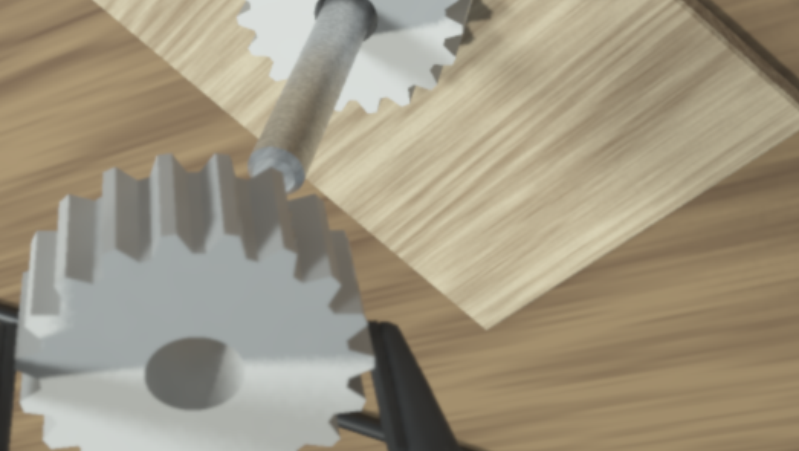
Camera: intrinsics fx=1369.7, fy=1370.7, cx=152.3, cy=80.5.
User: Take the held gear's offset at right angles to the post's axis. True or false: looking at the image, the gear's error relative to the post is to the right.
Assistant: False
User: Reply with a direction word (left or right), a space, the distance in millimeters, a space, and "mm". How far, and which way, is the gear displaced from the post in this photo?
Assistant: left 4.2 mm
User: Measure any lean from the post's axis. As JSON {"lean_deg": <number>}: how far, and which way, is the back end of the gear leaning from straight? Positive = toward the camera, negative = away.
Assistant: {"lean_deg": 8}
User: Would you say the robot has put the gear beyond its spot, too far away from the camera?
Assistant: No
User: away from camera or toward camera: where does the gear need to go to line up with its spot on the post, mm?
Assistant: away from camera, 11.2 mm
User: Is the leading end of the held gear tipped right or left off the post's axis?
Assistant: Left
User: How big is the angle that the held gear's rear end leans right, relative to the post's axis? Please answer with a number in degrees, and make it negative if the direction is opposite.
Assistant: 19
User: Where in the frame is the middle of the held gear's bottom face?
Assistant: [189, 287]
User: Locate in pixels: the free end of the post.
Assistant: [273, 176]
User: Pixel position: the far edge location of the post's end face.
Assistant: [266, 191]
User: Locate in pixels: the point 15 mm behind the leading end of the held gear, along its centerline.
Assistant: [194, 370]
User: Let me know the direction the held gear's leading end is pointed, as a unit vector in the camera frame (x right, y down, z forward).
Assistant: [-0.02, -0.54, 0.84]
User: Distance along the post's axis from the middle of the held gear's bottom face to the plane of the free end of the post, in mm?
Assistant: 41.5 mm
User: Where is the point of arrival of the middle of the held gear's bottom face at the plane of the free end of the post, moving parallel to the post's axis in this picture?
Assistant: [273, 113]
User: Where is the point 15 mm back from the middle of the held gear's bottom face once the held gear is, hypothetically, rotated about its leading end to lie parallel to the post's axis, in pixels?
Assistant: [150, 367]
